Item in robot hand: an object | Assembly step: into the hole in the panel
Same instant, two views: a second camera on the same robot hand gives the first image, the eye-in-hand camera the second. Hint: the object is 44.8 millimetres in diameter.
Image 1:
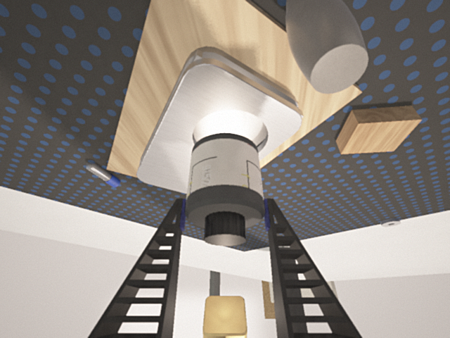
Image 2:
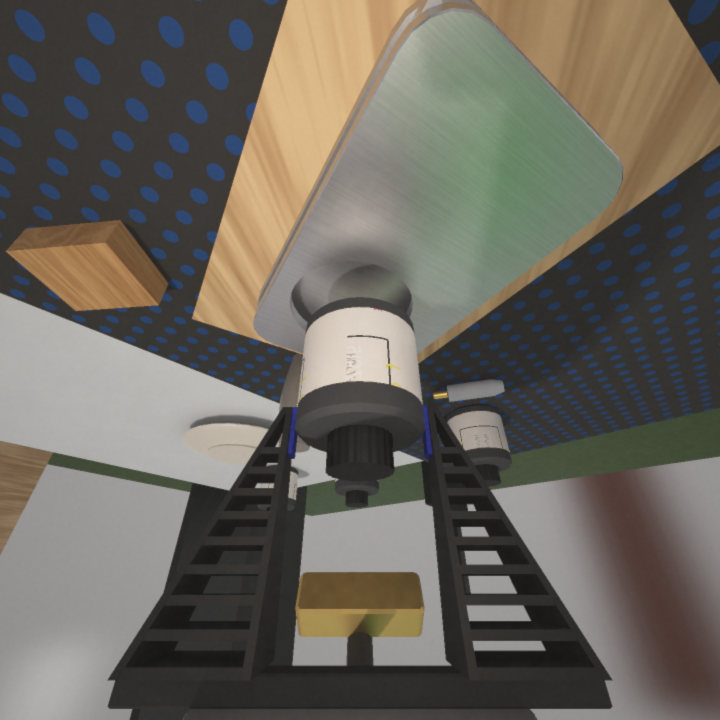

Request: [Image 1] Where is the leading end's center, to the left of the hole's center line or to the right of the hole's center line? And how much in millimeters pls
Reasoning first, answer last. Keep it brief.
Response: Leading end at [224, 153], hole at [230, 139]
Gap along the axis ≈ 12.2 mm
Pushed straight in, it lands at [224, 139]
Its miss has a component of 5.3 px to the left
Scale that way ≈ 1.4 px/mm
Offset = 5.3 / 1.4 = 3.8 mm
Answer: 3.8 mm left
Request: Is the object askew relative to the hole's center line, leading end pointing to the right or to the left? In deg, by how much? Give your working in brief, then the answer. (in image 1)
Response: Leading end at [224, 153]
50 mm back along its center line: [224, 225]
If it were straight, that would be at [224, 225]
The difference has a component of 0.0 px to the left
At about 1.82 px/mm, that's 0.0 / 1.82 = 0.0 mm
Its back end leans asin(0.0 / 50) = 0° that way
Answer: 0°
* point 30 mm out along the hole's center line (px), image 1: [230, 175]
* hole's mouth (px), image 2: [351, 309]
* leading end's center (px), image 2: [360, 331]
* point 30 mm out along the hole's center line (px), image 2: [350, 367]
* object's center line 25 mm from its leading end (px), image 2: [360, 383]
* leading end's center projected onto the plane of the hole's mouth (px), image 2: [360, 309]
